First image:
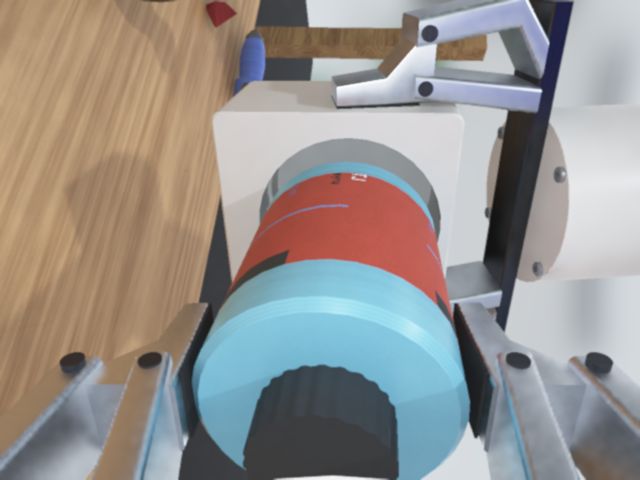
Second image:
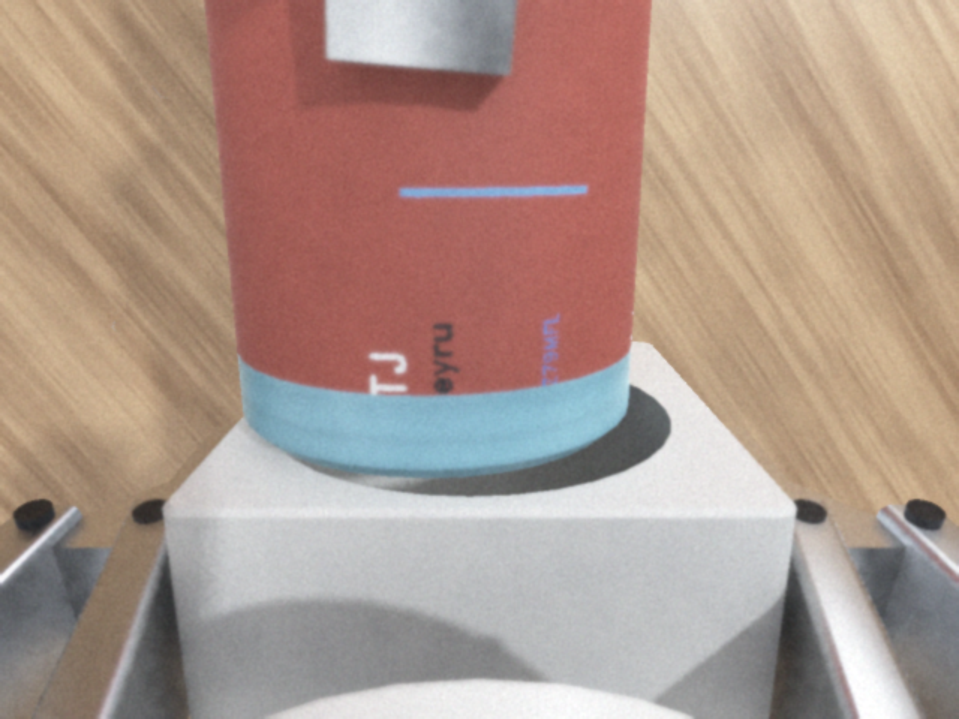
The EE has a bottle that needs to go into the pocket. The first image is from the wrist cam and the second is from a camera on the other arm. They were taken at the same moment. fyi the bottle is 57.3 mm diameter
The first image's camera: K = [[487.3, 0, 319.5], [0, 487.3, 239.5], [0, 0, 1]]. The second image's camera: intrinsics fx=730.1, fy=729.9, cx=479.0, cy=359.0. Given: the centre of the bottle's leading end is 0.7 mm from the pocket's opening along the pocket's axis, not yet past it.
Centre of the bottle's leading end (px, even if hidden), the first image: (347, 241)
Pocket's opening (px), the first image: (348, 226)
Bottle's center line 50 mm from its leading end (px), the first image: (335, 340)
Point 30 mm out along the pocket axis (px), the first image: (342, 276)
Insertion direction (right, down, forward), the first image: [0.11, -0.48, 0.87]
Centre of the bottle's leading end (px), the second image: (438, 404)
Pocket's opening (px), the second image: (472, 409)
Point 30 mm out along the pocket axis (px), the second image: (471, 211)
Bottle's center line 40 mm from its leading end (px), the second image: (433, 133)
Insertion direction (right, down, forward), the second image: [0.00, 0.96, 0.27]
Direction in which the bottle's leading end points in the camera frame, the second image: [0.00, 0.96, 0.27]
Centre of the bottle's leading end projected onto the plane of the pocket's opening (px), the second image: (438, 408)
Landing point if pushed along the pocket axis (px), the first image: (347, 239)
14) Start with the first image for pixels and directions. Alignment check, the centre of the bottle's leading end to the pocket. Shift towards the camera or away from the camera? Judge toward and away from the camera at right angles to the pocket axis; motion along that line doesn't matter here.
Towards
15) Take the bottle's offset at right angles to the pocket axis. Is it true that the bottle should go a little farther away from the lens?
No
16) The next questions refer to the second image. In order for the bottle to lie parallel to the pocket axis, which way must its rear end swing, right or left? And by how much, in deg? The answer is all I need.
0.0°
